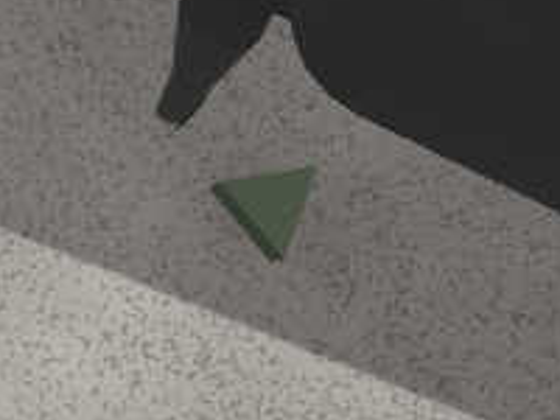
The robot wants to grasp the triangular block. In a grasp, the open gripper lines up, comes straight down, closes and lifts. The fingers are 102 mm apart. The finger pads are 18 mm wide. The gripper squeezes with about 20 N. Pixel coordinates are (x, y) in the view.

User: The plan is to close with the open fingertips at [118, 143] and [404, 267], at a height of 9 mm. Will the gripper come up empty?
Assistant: No.
